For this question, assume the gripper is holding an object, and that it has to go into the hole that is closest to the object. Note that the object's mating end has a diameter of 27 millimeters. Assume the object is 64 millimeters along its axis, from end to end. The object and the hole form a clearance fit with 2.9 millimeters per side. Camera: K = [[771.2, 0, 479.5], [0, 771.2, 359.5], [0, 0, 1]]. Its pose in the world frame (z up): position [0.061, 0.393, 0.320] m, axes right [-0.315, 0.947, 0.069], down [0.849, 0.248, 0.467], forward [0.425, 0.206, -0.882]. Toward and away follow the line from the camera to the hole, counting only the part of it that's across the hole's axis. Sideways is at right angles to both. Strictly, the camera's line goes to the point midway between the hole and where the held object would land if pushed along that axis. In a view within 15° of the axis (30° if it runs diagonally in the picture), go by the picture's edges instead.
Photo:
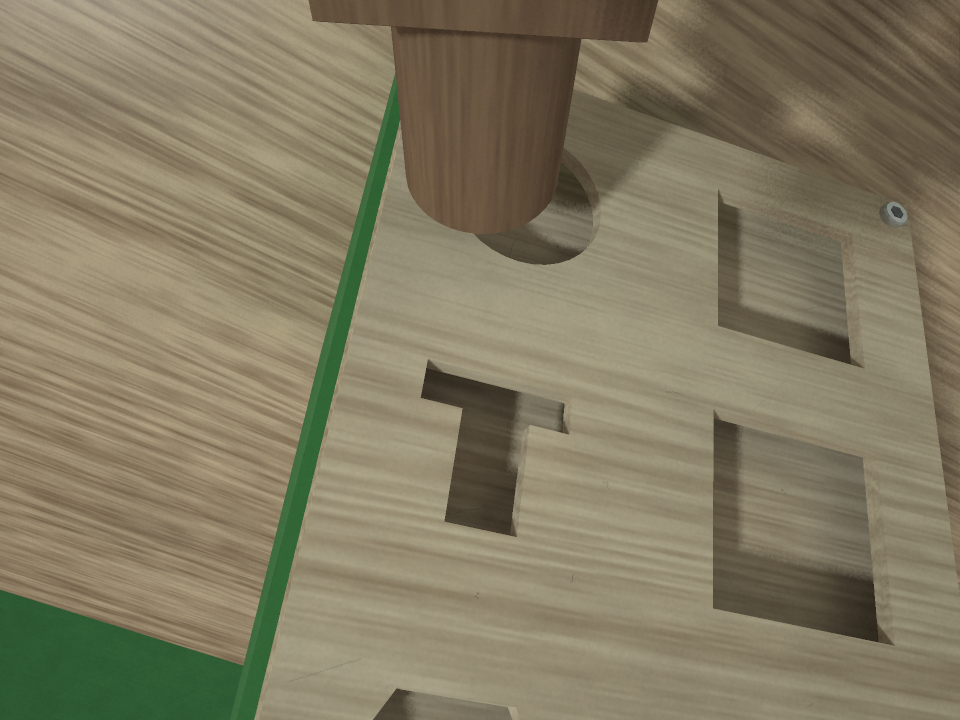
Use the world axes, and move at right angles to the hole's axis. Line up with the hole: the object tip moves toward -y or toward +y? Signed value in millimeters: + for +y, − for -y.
12.3
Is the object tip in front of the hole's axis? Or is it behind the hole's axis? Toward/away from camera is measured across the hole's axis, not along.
in front
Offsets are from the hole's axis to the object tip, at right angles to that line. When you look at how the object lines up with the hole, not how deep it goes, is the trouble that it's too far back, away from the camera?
No
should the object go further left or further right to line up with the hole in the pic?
further right
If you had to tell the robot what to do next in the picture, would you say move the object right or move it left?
I'd say move it right.
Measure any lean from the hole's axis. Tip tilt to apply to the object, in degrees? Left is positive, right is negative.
+16°
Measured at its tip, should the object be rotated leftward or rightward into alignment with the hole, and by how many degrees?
Leftward, 16°
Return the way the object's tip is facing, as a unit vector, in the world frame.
[0.77, 0.28, -0.58]
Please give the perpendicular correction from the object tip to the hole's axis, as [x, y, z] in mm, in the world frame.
[-6.5, 12.3, -8.5]
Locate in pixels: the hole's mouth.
(527, 194)
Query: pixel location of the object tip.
(482, 179)
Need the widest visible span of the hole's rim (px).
161 px
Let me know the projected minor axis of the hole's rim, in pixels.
123 px
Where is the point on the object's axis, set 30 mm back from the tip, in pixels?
(486, 42)
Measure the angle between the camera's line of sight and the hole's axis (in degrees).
41 degrees
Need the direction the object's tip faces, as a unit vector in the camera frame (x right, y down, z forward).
[-0.02, 0.45, 0.89]
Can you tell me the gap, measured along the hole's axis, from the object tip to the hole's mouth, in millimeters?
13.2 mm
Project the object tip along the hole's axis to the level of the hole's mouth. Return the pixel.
(462, 219)
